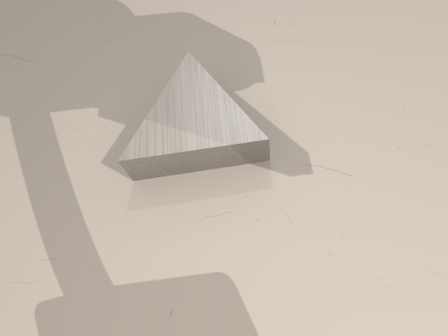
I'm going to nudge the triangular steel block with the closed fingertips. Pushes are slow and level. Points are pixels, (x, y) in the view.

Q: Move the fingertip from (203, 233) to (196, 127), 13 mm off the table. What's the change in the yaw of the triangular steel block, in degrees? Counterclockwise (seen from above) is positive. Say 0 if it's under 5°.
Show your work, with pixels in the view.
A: In the view, it goes mostly up.
The center of mass is at (196, 125).
The push's line passes through the center of mass.
Pushing up, through the center of mass, slides it with almost no turn.
Answer: 0
